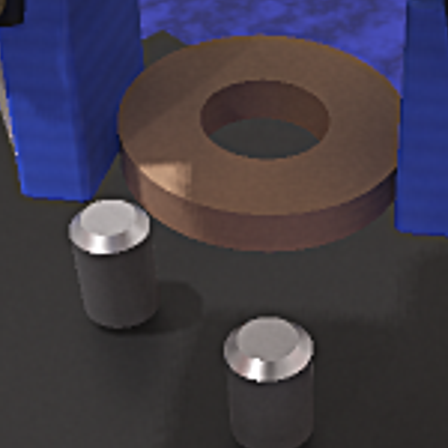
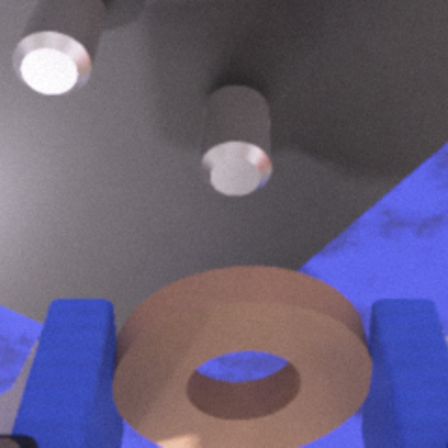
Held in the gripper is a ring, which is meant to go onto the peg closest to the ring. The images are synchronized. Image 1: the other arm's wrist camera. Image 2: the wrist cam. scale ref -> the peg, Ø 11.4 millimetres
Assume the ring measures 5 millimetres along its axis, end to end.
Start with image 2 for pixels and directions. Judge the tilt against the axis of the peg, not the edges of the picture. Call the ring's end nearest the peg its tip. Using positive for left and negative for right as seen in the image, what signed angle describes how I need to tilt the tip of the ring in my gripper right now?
-4°

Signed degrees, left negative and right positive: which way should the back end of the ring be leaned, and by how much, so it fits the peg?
-4°

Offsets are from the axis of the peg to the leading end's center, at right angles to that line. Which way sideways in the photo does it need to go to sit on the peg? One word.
left

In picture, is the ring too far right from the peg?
Yes

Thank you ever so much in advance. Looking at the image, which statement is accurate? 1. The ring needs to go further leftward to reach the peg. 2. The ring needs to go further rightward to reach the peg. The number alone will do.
1

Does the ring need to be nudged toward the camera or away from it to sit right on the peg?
Toward it
